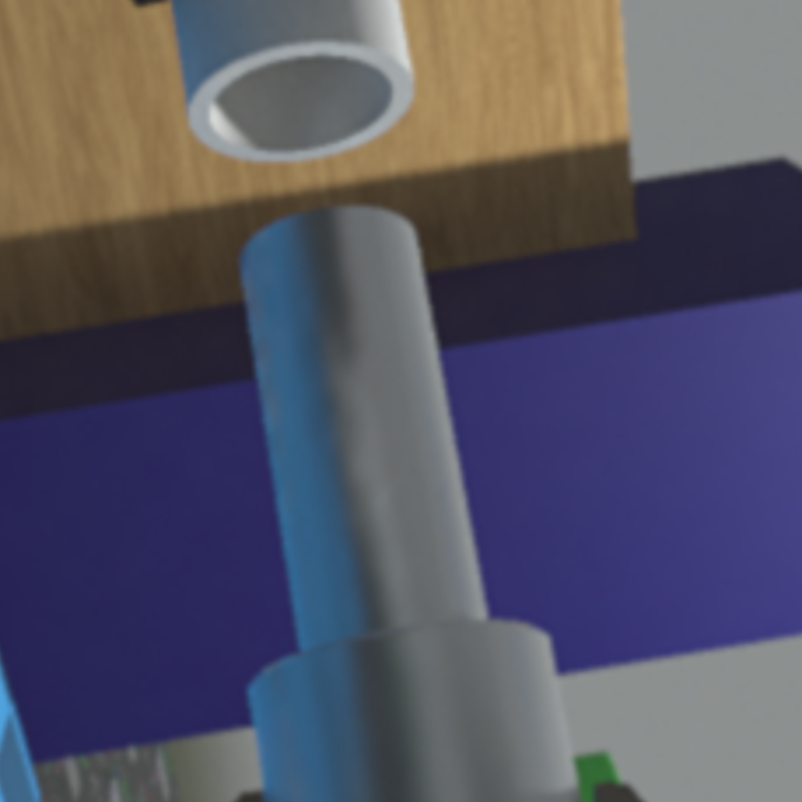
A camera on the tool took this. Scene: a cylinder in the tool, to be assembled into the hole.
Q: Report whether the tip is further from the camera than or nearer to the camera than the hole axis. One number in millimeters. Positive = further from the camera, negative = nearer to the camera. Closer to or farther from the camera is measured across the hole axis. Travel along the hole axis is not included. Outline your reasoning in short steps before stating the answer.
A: Tip at (328, 252), hole at (301, 106)
Gap along the axis ≈ 10.4 mm
Pushed straight in, it lands at (309, 140)
Its miss has a component of 34.9 px further from the camera
Scale that way ≈ 5.86 px/mm
Offset = 34.9 / 5.86 = 6.0 mm
Answer: 6.0
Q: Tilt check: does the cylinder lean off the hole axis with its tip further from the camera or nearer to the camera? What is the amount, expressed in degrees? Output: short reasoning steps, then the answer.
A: Tip at (328, 252)
30 mm back along its center line: (385, 587)
If it were straight, that would be at (386, 593)
The difference has a component of 5.0 px nearer to the camera
At about 2.45 px/mm, that's 5.0 / 2.45 = 2.0 mm
Its rear end leans asin(2.0 / 30) = 4° that way, so its tip points further from the camera
Answer: 4° further
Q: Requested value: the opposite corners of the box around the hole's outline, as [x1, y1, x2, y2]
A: [209, 55, 392, 151]
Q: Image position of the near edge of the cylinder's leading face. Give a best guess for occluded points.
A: (320, 208)
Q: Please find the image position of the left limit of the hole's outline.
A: (210, 121)
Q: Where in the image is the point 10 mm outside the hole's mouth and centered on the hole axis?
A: (321, 217)
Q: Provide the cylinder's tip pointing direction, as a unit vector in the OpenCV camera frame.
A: [-0.17, -0.95, 0.26]
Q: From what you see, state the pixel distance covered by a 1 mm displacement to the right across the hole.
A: 12.1
